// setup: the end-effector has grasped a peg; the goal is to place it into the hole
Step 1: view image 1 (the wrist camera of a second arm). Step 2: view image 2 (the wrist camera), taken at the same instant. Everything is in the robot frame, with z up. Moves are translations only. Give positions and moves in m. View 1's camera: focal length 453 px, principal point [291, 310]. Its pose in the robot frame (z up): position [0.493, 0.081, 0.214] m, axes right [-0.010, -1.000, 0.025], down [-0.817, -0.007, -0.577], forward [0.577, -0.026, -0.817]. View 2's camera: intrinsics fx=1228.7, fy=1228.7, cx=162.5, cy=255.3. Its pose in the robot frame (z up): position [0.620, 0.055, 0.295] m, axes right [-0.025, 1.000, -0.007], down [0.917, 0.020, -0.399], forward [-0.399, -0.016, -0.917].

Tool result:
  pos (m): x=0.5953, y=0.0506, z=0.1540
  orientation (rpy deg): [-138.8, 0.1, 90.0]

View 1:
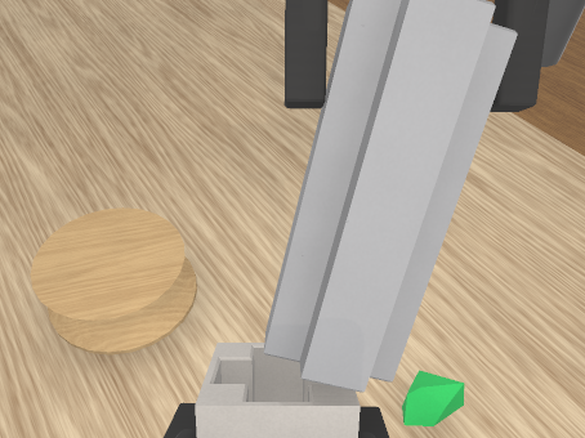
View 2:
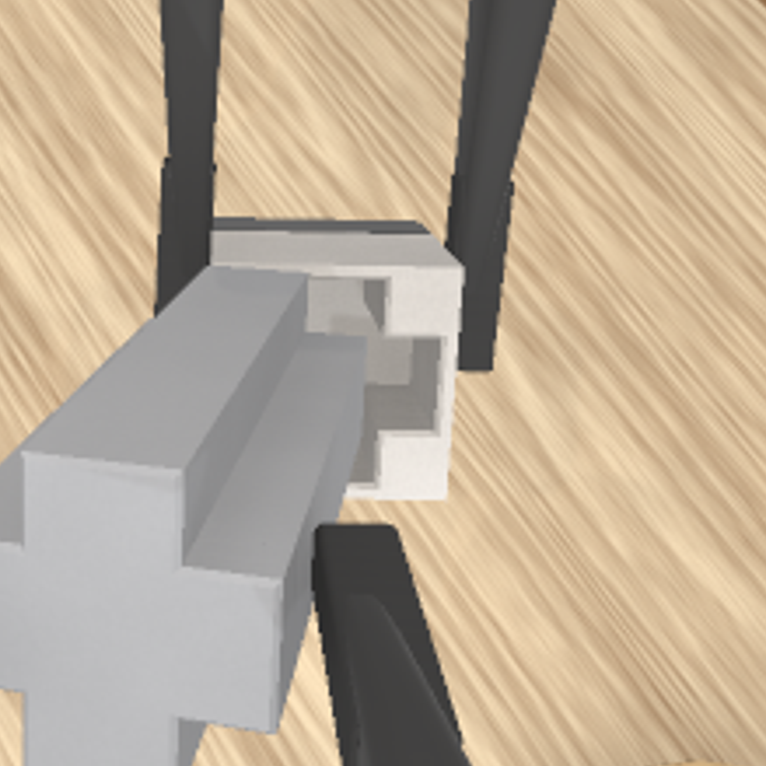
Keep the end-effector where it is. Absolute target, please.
x=0.5953, y=0.0506, z=0.1540
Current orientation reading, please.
[-138.8, 0.1, 90.0]
